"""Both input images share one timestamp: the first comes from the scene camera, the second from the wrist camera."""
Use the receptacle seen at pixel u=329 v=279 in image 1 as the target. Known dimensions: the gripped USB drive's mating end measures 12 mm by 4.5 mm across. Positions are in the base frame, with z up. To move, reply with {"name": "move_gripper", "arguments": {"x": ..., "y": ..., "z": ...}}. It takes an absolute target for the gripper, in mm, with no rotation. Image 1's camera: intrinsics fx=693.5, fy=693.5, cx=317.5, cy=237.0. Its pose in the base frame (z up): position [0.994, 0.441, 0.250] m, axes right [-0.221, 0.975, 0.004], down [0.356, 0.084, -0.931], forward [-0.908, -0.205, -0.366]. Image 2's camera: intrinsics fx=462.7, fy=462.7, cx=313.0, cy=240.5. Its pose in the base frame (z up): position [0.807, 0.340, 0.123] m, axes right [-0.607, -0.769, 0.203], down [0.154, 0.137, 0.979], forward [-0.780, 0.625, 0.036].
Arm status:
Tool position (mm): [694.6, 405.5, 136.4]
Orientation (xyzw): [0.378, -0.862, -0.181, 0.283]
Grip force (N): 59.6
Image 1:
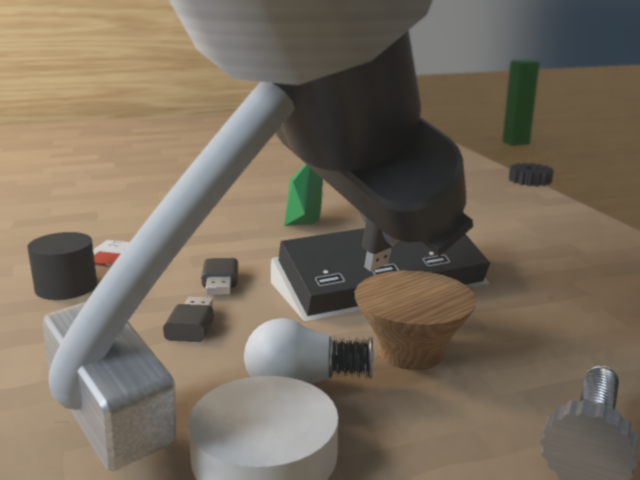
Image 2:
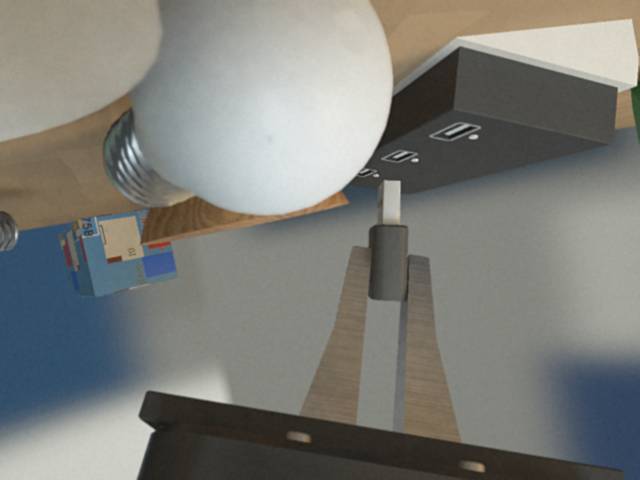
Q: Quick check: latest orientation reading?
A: [0.378, -0.862, -0.181, 0.283]
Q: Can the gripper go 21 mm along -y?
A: {"name": "move_gripper", "arguments": {"x": 694.6, "y": 384.5, "z": 136.4}}
